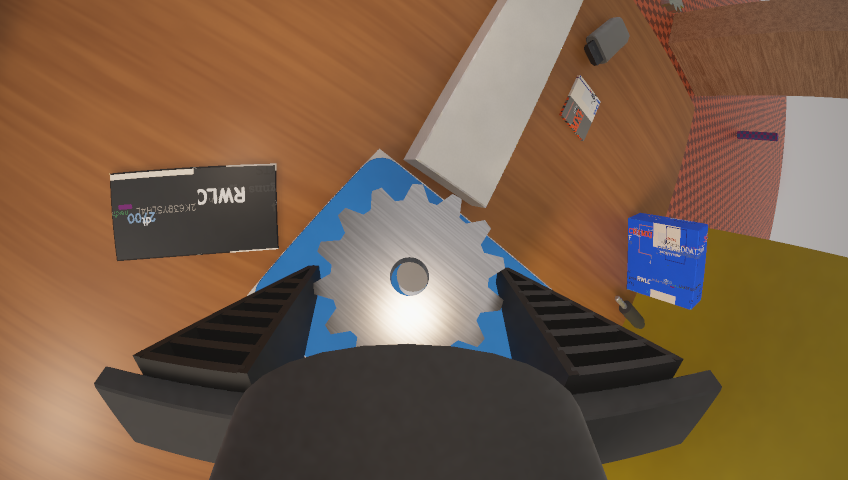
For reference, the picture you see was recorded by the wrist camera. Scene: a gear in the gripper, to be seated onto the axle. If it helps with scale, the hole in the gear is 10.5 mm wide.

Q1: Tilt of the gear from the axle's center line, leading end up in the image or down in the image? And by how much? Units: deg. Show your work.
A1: Leading end at [409, 279]
10 mm back along its center line: [409, 275]
If it were straight, that would be at [409, 275]
The difference has a component of 0.0 px up in the image
At about 3.76 px/mm, that's 0.0 / 3.76 = 0.0 mm
Its rear end leans asin(0.0 / 10) = 0° that way
=> 0°

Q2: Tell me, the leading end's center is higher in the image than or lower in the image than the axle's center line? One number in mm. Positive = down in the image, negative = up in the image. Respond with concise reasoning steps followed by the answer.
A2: Leading end at [409, 279], axle at [412, 275]
Gap along the axis ≈ 6.3 mm
Pushed straight on, it lands at [409, 282]
Its miss has a component of 6.6 px down in the image
Scale that way ≈ 3.23 px/mm
Offset = 6.6 / 3.23 = 2.0 mm
=> 2.0

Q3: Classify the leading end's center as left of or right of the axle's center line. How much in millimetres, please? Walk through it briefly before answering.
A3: Leading end at [409, 279], axle at [412, 275]
Gap along the axis ≈ 6.3 mm
Pushed straight on, it lands at [409, 282]
Its miss has a component of 3.6 px left
Scale that way ≈ 3.25 px/mm
Offset = 3.6 / 3.25 = 1.1 mm
=> 1.1 mm left
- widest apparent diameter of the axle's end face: 32 px
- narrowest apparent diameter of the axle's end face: 32 px
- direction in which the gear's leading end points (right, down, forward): [-0.04, 0.21, 0.98]
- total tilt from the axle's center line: 0°
